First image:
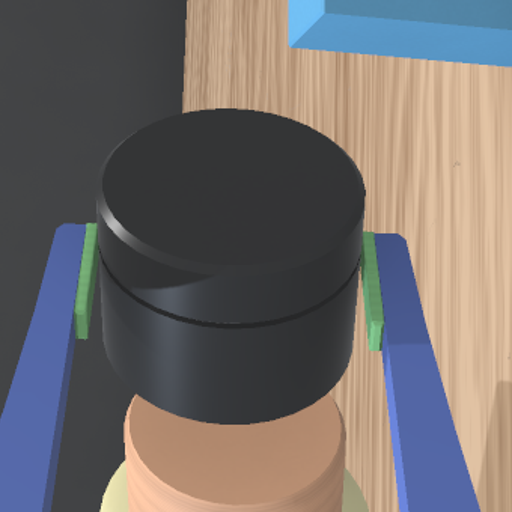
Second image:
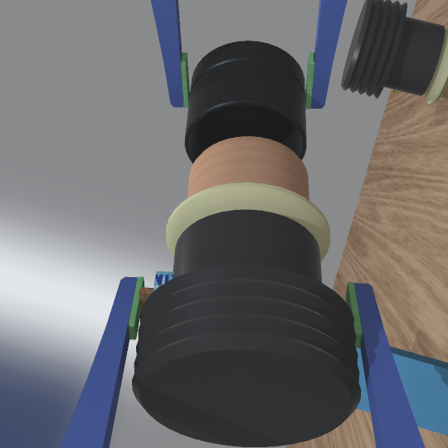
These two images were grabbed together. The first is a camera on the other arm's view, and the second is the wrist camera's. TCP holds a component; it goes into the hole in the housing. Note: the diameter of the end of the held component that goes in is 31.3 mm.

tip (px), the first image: (234,421)
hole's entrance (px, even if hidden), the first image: (226,332)
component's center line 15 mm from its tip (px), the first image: (234,493)
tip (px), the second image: (248,176)
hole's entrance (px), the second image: (245,146)
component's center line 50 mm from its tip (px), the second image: (245,340)
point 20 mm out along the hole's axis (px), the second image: (242,200)
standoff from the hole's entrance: 0.0141 m
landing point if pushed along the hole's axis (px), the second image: (249,139)
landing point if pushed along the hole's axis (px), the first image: (235,348)
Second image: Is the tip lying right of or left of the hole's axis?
right
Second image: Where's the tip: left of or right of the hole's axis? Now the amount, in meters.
right, 0.0012 m
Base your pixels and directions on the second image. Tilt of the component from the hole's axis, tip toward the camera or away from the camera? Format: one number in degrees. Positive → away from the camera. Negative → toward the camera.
1
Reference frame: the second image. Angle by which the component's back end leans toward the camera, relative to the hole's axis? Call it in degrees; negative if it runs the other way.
1
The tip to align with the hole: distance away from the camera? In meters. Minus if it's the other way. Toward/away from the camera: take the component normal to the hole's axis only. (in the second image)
0.0031
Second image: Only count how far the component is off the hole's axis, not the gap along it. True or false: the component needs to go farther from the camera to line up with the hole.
True
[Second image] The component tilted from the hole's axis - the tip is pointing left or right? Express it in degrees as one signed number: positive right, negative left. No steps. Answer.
-1
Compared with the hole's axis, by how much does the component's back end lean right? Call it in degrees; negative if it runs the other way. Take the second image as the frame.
1
